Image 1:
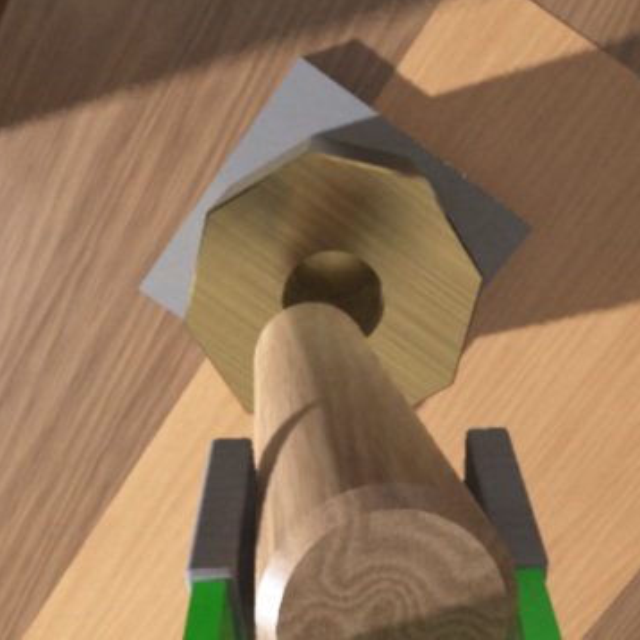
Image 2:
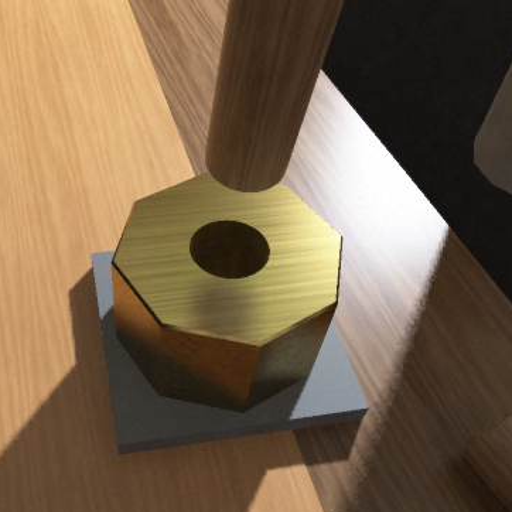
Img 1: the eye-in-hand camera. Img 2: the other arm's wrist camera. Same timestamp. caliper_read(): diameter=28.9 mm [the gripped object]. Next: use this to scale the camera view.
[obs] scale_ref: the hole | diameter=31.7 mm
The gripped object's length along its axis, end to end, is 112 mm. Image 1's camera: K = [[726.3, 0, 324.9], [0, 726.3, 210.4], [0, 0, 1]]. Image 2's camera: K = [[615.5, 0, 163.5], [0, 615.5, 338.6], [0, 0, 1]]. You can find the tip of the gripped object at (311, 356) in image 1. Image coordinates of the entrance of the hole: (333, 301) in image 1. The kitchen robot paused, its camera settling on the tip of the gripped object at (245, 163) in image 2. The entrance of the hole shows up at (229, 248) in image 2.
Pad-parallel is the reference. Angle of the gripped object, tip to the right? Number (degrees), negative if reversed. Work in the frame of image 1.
-7

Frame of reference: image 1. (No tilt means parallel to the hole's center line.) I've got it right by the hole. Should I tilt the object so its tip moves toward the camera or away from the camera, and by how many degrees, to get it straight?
Tip toward the camera, 9°

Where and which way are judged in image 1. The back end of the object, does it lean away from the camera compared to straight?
No

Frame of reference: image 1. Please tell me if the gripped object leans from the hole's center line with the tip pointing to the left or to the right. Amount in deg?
6° left

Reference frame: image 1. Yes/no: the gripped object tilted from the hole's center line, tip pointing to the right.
no

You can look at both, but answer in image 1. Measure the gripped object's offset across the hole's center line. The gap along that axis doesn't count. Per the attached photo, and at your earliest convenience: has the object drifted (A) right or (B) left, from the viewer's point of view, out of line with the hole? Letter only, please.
B

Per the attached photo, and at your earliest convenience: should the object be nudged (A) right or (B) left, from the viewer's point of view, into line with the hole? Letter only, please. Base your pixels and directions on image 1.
A

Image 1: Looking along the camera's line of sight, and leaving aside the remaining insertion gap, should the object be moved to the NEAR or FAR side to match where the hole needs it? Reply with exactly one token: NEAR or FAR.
NEAR

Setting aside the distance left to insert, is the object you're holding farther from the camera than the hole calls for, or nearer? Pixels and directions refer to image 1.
Farther

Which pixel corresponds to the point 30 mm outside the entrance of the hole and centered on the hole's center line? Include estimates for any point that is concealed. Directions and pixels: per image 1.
(333, 337)

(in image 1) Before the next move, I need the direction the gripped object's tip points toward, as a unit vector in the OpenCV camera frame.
[-0.10, -0.05, 0.99]

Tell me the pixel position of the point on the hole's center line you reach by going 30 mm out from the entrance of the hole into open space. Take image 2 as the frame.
(238, 188)

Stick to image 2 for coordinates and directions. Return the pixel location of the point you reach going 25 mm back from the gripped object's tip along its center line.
(258, 108)

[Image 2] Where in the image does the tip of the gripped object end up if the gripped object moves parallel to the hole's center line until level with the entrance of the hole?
(233, 237)

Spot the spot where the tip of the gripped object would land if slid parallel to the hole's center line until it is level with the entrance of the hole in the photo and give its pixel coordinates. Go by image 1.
(314, 309)

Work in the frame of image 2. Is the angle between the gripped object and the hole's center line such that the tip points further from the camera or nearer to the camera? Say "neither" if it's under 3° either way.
further

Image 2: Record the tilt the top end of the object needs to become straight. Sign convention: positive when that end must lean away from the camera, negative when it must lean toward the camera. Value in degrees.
10°
